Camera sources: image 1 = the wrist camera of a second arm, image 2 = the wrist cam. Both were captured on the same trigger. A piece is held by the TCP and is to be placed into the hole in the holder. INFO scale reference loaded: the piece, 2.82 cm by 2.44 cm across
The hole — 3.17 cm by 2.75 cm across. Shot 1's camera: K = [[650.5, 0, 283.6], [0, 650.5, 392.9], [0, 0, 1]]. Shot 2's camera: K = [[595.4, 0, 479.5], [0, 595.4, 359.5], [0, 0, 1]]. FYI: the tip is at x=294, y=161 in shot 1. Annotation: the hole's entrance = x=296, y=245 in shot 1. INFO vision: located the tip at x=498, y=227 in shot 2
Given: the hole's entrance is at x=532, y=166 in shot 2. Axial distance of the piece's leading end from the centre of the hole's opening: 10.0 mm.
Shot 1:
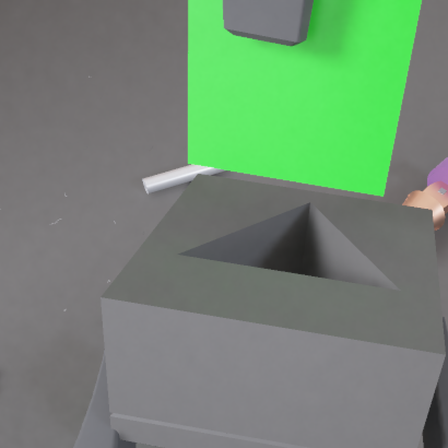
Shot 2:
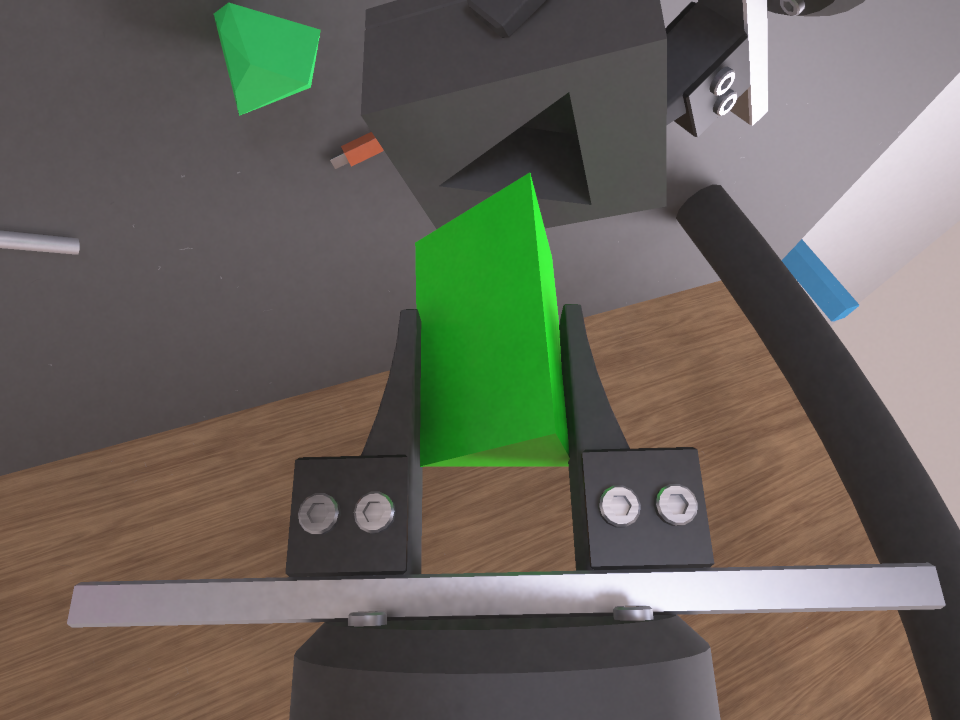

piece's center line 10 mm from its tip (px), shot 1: x=302, y=90
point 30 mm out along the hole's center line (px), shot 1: x=323, y=19
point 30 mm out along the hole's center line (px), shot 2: x=542, y=315
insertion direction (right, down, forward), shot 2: [-0.03, -0.94, 0.34]
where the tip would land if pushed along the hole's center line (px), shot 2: x=496, y=182
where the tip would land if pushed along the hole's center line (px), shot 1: x=287, y=224

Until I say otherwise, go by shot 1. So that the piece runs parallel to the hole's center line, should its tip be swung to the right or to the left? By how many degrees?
0°

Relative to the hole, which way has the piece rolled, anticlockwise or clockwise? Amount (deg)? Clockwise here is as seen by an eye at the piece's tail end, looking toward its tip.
3° clockwise

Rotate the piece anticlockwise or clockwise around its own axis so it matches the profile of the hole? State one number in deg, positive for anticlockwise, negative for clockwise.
3

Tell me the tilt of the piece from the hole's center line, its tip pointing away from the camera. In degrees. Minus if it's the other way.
1

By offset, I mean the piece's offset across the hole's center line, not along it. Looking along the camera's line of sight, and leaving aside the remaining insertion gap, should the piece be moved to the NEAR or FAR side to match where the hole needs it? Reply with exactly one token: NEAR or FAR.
NEAR

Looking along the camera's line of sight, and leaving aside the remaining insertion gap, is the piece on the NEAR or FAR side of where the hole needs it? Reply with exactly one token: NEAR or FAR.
FAR
